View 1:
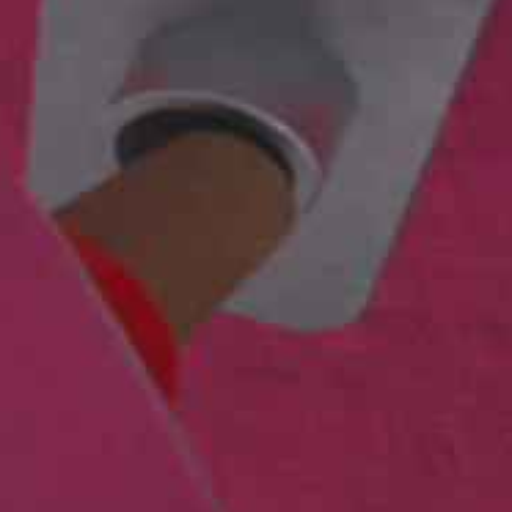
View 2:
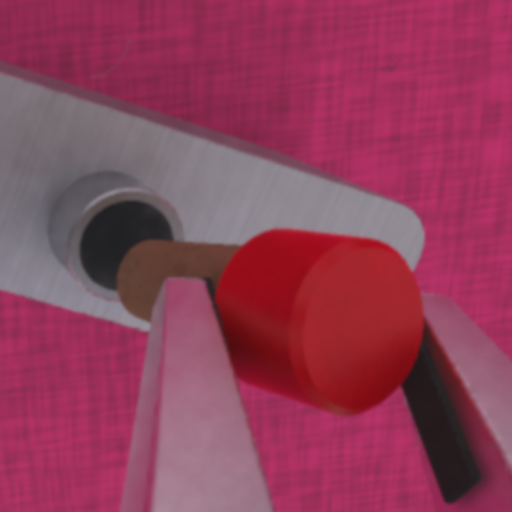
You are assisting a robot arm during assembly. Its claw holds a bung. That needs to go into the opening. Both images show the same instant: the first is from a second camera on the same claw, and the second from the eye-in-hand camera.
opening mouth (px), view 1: (201, 165)
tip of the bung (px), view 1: (222, 192)
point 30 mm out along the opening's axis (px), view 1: (79, 417)
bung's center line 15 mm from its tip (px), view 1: (119, 272)
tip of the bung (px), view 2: (150, 279)
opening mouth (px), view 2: (126, 246)
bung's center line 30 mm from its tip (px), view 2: (318, 318)
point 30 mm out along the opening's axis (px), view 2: (215, 325)
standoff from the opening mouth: 5.0 mm
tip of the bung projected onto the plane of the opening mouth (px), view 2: (137, 268)
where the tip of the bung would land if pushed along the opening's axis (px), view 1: (241, 152)
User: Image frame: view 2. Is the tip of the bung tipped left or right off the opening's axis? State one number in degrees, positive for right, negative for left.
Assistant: -17
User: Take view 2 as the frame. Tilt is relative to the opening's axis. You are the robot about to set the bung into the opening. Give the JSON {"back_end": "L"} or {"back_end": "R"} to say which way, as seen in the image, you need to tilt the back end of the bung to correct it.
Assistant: {"back_end": "L"}
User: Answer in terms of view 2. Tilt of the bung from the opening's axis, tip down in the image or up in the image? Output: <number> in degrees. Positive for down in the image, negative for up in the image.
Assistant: 11
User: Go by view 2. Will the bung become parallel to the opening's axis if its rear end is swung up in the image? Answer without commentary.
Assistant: no
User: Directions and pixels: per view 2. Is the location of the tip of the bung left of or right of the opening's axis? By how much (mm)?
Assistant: right, 2.1 mm
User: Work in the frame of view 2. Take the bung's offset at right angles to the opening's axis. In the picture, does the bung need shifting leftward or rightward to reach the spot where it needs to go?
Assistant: It needs shifting leftward.
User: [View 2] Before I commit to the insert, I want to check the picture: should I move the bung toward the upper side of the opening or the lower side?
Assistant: Move it toward the upper side in the picture.
